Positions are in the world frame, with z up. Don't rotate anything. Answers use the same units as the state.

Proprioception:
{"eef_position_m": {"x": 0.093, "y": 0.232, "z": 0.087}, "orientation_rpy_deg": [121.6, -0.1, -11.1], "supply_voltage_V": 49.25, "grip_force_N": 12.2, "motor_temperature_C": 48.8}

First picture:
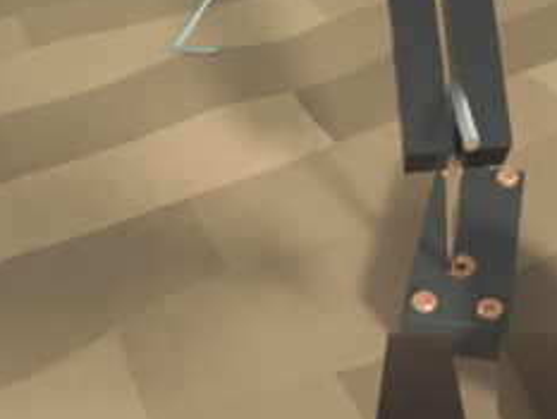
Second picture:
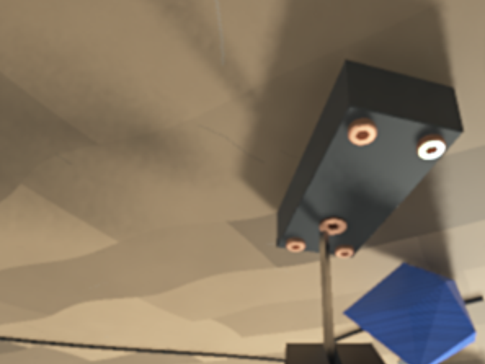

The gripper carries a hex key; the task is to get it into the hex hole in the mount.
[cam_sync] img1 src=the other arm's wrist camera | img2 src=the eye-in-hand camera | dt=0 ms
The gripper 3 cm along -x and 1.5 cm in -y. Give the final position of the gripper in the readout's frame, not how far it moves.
{"x": 0.063, "y": 0.217, "z": 0.087}
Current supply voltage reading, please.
49.25 V
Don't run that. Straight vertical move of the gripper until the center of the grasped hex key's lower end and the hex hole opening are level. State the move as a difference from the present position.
{"x": 0.000, "y": 0.000, "z": -0.001}
